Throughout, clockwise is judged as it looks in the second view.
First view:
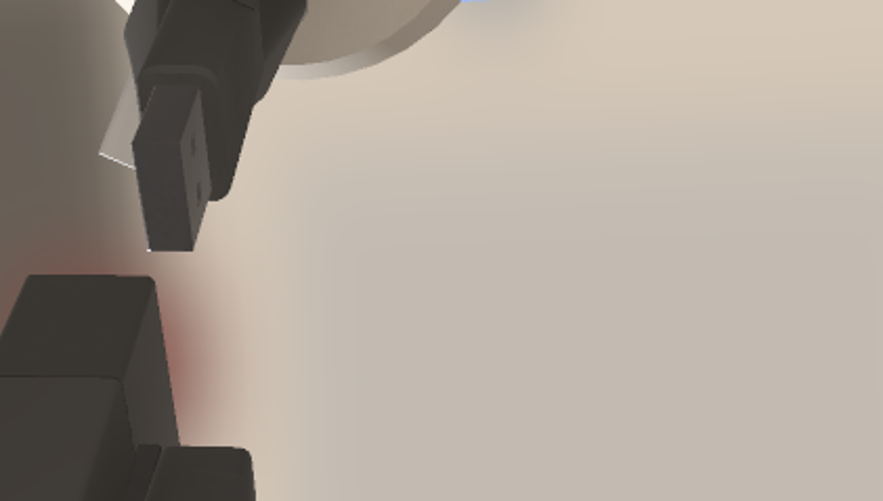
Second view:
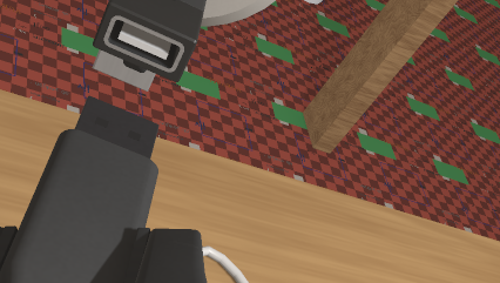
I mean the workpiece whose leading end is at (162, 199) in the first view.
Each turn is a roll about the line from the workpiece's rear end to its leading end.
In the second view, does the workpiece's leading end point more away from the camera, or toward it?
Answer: away
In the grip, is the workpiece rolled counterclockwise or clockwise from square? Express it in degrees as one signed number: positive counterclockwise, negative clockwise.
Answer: -27
